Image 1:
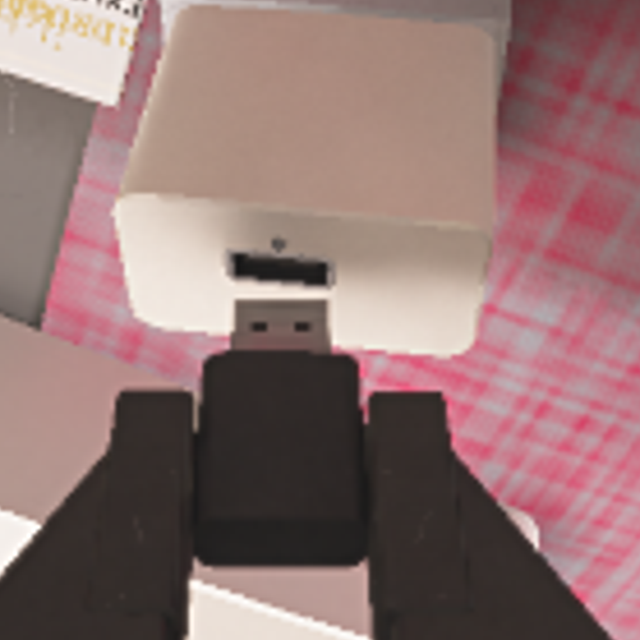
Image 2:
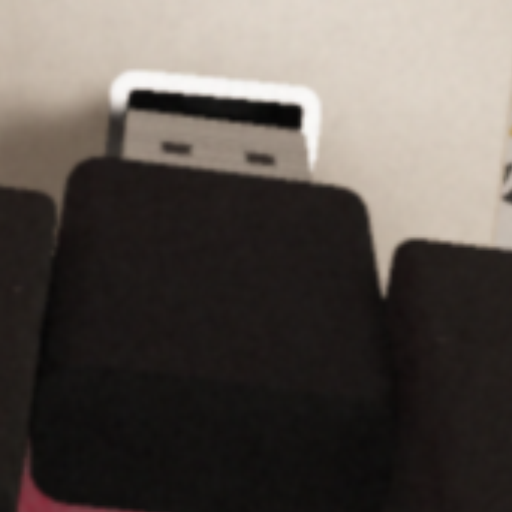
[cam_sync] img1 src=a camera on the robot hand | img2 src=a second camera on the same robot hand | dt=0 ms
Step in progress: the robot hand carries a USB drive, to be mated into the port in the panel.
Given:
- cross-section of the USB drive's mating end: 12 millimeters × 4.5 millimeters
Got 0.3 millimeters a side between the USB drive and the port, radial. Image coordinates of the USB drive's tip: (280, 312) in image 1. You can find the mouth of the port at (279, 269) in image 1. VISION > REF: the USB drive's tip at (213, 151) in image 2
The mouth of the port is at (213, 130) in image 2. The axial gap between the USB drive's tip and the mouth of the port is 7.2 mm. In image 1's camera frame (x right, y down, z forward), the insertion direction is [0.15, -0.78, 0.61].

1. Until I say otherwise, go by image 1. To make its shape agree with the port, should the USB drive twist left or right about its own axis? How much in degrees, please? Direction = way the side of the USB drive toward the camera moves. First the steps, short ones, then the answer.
Across its tip, its midline runs from (233, 312) to (328, 312)
Matched to the port, that would run from (233, 312) to (328, 312)
So it's rolled about 0°
=> 0°
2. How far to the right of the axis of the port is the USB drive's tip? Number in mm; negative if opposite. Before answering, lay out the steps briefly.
Tip at (280, 312), port at (279, 269)
Gap along the axis ≈ 7.2 mm
Pushed straight in, it lands at (288, 268)
Its miss has a component of 8.4 px right
Scale that way ≈ 7.69 px/mm
Offset = 8.4 / 7.69 = 1.1 mm
=> 1.1
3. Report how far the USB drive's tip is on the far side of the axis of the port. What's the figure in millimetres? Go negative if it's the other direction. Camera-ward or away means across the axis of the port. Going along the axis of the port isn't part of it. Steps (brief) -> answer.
Image 1: tip at (280, 312), port at (279, 269)
Image 2: tip at (213, 151), port at (213, 130)
Let g be the gap along the axis, d the offset away from image 1's camera, and s the offset to the right in image 1
s ≈ 1.1 mm
In image 1 it looks 5.3 mm out along the axis: 0.79 g + 0.62 d = 5.3
In image 2 it looks 1.0 mm across the axis (down is positive): -0.88 d + 0.47 s = 1.0
Solving: g = 7.1 mm, d = -0.5 mm
=> -0.5
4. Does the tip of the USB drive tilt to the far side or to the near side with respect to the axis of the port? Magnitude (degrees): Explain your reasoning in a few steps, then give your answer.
If it were straight, the USB drive would be seen about 54° from end-on
It's seen about 39° from end-on
Its back end leans 54 - 39 = 15° to the near side, so its tip points to the far side
=> 15° to the far side
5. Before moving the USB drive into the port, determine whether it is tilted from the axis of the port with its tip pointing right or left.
left
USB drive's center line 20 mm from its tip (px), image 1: (280, 422)
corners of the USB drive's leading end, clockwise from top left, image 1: (233, 298), (329, 298), (328, 326), (233, 325)
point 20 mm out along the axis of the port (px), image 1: (257, 398)
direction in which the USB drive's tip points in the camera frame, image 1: [0.01, -0.60, 0.80]
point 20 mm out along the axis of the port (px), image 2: (268, 178)
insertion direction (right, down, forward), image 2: [-0.18, -0.12, 0.98]
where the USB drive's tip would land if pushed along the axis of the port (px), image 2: (196, 135)
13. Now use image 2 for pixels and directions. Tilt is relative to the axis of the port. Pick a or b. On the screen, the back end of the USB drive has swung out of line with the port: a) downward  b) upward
a
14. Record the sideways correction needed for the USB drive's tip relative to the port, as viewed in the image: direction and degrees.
Left, 9°
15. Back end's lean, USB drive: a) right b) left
b
